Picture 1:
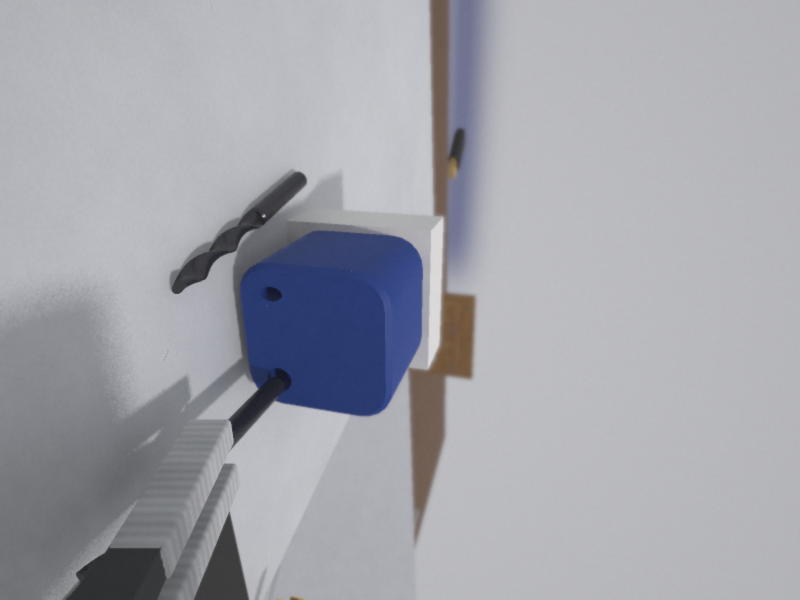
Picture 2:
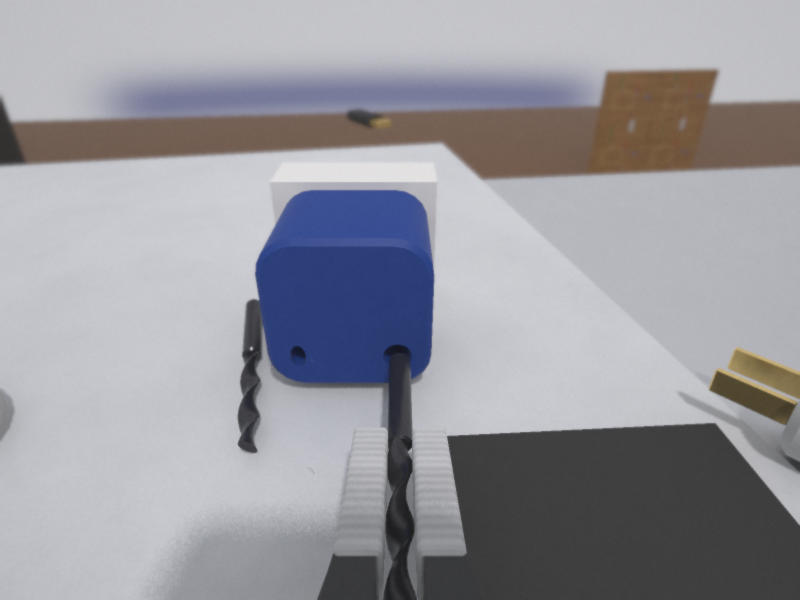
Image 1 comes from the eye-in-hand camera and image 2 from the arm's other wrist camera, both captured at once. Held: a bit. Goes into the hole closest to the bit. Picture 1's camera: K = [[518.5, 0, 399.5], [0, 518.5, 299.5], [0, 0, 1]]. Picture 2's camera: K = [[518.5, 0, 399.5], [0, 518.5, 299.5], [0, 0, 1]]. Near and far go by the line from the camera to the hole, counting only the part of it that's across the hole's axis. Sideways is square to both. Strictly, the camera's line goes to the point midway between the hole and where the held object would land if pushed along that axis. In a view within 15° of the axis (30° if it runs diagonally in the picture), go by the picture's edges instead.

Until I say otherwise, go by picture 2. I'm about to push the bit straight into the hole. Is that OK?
Yes. It's lined up and straight, so slide it straight in.
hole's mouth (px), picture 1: (279, 379)
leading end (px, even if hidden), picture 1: (276, 384)
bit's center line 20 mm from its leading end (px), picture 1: (236, 426)
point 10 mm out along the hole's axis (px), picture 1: (261, 398)
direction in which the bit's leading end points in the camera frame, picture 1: [0.27, -0.37, 0.89]
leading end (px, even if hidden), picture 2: (399, 360)
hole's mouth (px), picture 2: (397, 356)
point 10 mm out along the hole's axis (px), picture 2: (397, 381)
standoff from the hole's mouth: 1.6 mm
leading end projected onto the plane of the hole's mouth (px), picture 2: (399, 356)
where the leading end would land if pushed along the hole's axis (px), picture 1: (279, 381)
